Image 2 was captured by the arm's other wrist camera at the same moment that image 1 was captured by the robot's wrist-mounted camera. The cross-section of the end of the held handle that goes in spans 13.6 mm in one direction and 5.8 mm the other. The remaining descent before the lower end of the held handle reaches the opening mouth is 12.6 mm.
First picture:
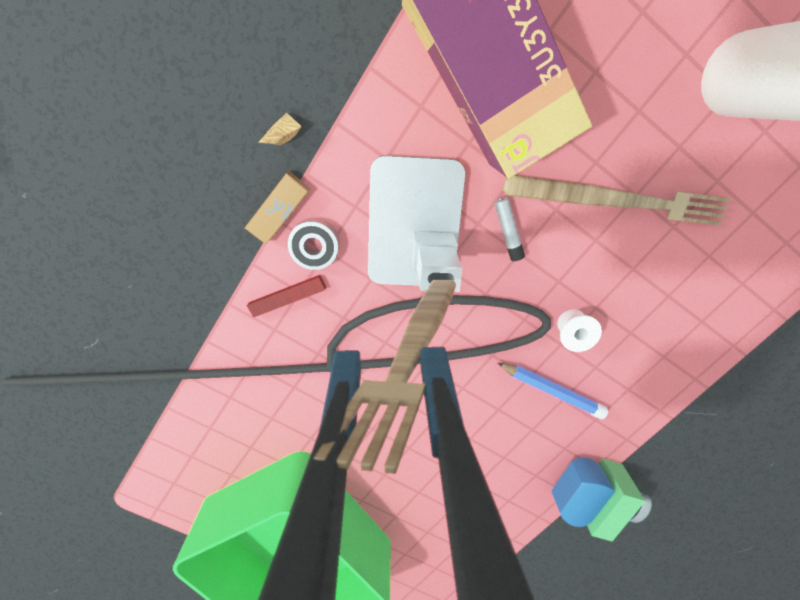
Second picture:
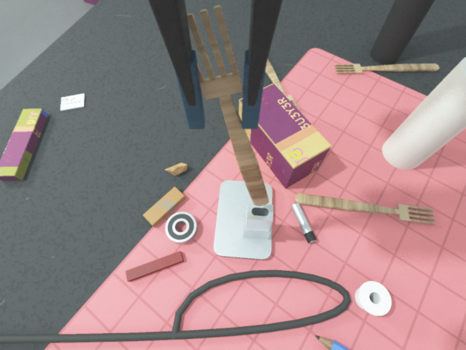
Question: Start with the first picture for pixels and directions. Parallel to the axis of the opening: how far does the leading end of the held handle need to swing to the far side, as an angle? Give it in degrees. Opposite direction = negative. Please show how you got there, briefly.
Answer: Leading end at (444, 283)
50 mm back along its center line: (429, 313)
If it were straight, that would be at (456, 327)
The difference has a component of 18.4 px to the near side
At about 2.06 px/mm, that's 18.4 / 2.06 = 8.9 mm
Its rear end leans asin(8.9 / 50) = 10° that way, so its leading end points to the far side
Answer: -10
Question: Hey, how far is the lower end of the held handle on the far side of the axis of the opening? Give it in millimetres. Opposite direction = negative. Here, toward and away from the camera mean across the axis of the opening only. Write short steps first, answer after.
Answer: The first picture: leading end at (444, 283), opening at (441, 278)
The second picture: leading end at (261, 203), opening at (260, 211)
Let g be the gap along the axis, d the offset away from the first picture's camera, and s the offset to the right in the first picture
s ≈ 1.1 mm
In the first picture it looks 2.7 mm out along the axis: 0.38 g + 0.92 d - 0.01 s = 2.7
In the second picture it looks 6.6 mm out along the axis: 0.33 g - 0.82 d + 0.47 s = 6.6
Solving: g = 12.7 mm, d = -2.3 mm
Answer: -2.3
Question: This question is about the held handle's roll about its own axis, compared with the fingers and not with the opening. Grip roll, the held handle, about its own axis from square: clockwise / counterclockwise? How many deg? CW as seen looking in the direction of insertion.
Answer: Counterclockwise, 1°
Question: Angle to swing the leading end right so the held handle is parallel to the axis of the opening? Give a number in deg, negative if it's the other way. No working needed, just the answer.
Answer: -11
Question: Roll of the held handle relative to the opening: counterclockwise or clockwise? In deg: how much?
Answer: Counterclockwise, 6°
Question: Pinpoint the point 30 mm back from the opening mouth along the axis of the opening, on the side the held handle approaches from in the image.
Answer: (446, 301)
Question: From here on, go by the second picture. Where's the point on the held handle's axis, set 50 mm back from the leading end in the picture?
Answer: (250, 170)
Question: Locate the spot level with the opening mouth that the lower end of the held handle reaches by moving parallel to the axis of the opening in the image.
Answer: (260, 208)
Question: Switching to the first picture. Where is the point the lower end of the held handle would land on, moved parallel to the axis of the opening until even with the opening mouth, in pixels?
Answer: (441, 274)
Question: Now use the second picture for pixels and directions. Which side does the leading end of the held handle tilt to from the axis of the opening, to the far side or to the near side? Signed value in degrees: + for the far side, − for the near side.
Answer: -4
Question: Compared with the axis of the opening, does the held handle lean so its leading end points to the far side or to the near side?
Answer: Near side
